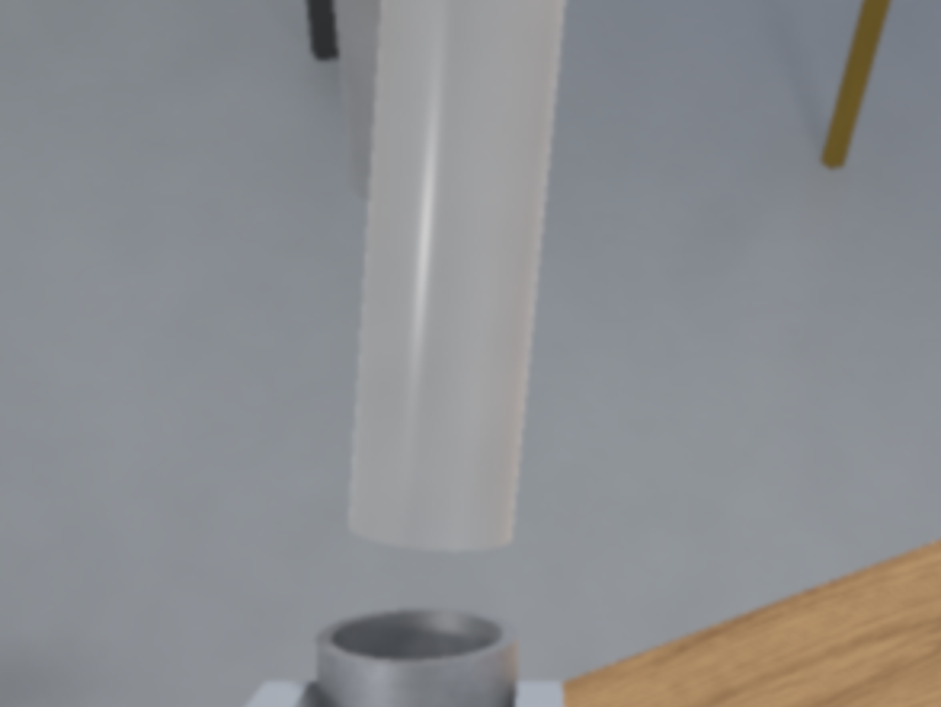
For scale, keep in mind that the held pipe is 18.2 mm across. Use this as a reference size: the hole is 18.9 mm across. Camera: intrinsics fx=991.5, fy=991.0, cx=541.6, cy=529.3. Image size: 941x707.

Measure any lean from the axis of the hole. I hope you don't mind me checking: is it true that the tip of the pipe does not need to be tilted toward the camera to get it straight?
No
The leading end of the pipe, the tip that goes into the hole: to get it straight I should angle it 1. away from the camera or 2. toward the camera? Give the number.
2
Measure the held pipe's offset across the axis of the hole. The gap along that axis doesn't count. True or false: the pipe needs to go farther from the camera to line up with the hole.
False
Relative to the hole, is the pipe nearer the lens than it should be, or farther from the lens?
Farther
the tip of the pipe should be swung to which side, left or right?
right
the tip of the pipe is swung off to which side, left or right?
left
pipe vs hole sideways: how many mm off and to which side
2 mm, right
